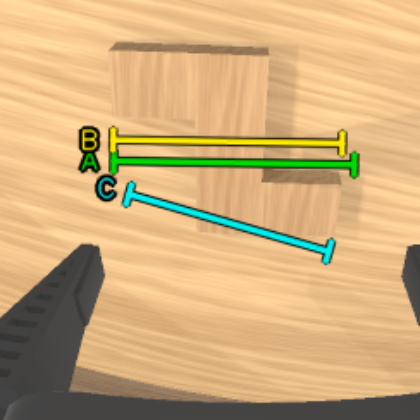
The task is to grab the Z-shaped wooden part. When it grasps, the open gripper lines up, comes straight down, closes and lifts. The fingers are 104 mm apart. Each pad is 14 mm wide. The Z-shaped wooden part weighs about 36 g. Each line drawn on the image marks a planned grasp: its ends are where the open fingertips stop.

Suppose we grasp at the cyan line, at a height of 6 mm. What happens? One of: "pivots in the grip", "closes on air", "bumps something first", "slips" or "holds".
slips
